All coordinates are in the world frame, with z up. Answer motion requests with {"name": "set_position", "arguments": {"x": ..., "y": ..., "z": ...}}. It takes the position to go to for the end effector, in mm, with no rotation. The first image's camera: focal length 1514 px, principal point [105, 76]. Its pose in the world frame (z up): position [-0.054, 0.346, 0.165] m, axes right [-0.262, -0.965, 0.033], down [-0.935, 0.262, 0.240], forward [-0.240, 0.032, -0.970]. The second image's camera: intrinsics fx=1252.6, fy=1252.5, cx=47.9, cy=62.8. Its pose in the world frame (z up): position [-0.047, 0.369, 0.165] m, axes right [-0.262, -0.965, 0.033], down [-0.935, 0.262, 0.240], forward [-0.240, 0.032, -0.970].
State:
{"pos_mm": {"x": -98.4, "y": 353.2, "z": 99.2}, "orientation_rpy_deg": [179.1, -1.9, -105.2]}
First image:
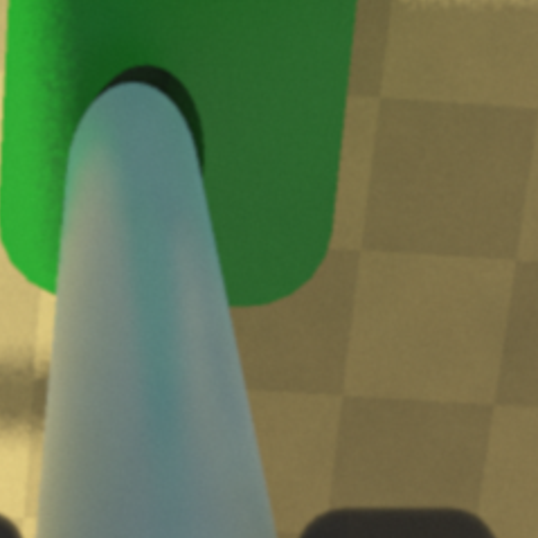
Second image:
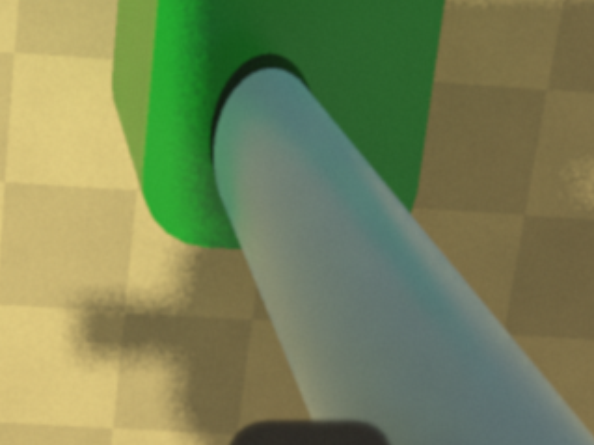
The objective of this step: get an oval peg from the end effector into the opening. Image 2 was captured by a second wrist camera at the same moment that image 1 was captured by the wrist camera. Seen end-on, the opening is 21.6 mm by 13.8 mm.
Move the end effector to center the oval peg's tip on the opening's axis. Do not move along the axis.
{"name": "set_position", "arguments": {"x": -99.7, "y": 352.0, "z": 99.2}}
